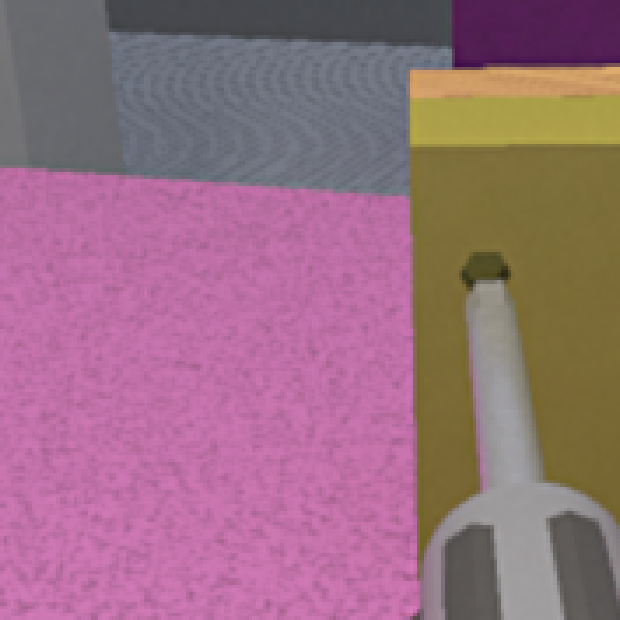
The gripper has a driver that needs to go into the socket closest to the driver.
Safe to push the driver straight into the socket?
Yes. It's lined up and straight, so slide it straight in.
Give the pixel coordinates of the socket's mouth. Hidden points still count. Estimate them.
(485, 274)
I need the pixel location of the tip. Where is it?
(489, 301)
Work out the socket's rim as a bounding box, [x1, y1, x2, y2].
[461, 251, 510, 297]
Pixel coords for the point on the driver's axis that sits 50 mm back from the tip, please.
(510, 456)
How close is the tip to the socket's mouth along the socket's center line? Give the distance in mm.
11 mm
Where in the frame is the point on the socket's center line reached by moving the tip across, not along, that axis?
(489, 299)
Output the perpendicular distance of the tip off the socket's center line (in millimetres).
0 mm
